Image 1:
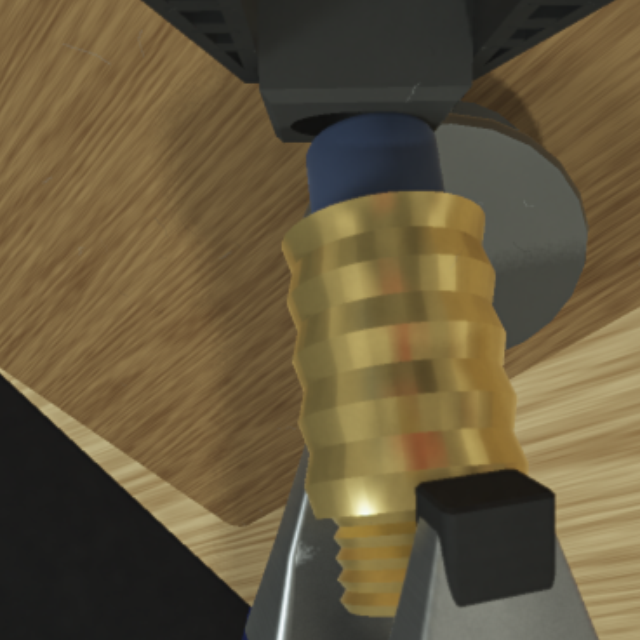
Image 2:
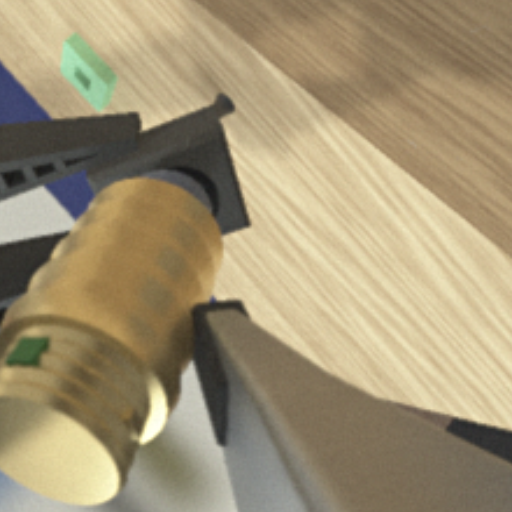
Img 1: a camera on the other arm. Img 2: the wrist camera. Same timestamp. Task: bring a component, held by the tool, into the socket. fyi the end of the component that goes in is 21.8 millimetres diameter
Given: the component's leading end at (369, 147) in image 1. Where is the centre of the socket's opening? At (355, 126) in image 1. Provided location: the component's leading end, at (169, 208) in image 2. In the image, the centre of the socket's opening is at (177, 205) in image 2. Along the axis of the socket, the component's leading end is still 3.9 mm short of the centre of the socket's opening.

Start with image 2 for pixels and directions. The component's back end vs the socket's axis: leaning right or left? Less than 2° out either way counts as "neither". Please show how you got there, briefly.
Tip at (169, 208)
50 mm back along its center line: (96, 346)
If it were straight, that would be at (202, 353)
The difference has a component of 102.2 px left
At about 5.78 px/mm, that's 102.2 / 5.78 = 17.7 mm
Its back end leans asin(17.7 / 50) = 21° that way, so its tip points right
=> Left

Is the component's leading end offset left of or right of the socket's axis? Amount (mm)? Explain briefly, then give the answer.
Tip at (169, 208), socket at (177, 205)
Gap along the axis ≈ 3.9 mm
Pushed straight in, it lands at (167, 200)
Its miss has a component of 8.2 px left
Scale that way ≈ 3.93 px/mm
Offset = 8.2 / 3.93 = 2.1 mm
=> Left, 2.1 mm

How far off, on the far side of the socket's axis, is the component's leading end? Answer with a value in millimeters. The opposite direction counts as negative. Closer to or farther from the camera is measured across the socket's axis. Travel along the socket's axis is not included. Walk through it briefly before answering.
Image 2: tip at (169, 208), socket at (177, 205)
Image 1: tip at (369, 147), socket at (355, 126)
Let g be the gap along the axis, d the offset away from image 2's camera, and s the offset to the right in image 2
s ≈ -2.1 mm
In image 2 it looks 0.1 mm out along the axis: 0.5 g + 0.86 d + 0.01 s = 0.1
In image 1 it looks 3.5 mm out along the axis: 0.98 g - 0.03 d + 0.19 s = 3.5
Solving: g = 3.9 mm, d = -2.1 mm
=> -2.1
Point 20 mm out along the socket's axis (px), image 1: (355, 244)
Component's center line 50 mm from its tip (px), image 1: (410, 446)
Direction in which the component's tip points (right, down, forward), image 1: [-0.09, -0.96, 0.26]
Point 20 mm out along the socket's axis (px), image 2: (188, 248)
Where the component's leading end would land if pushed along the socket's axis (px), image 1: (369, 123)
